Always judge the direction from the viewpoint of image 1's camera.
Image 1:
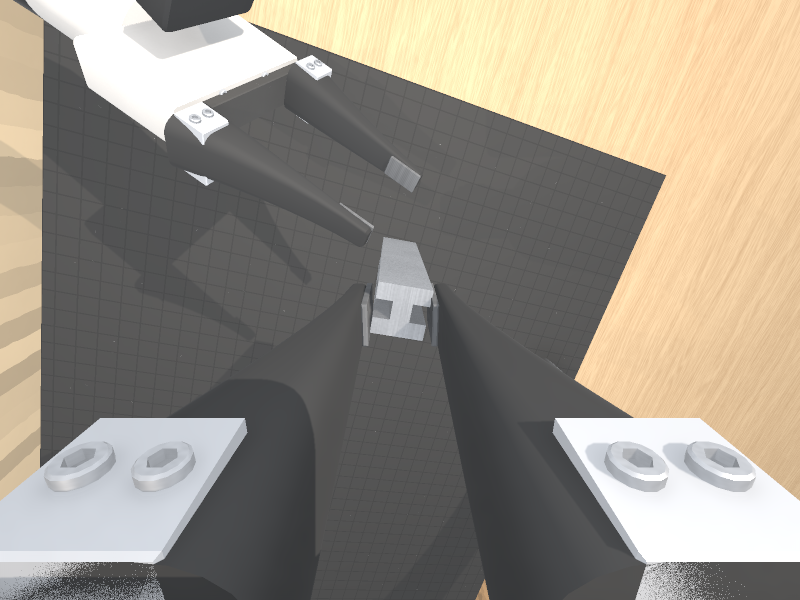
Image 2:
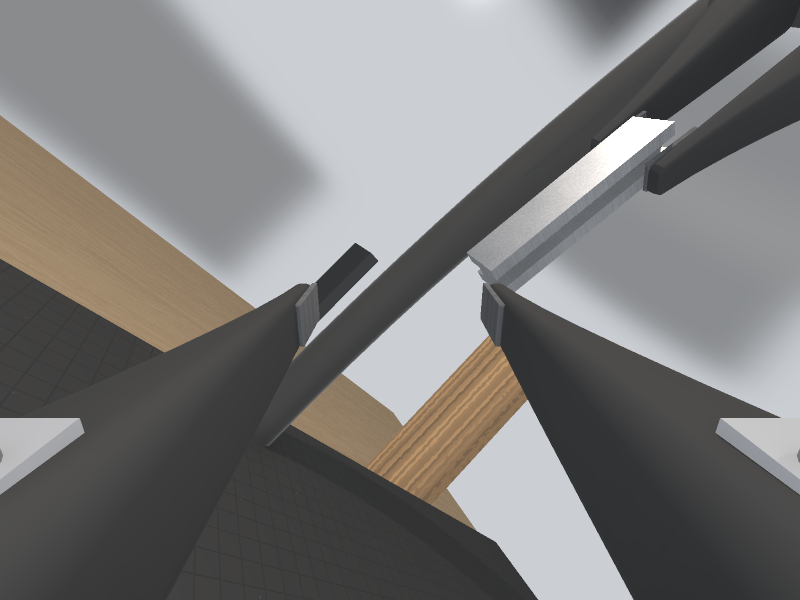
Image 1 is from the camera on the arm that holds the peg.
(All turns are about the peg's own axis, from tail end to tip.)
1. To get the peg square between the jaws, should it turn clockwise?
no
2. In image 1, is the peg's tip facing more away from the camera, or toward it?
away
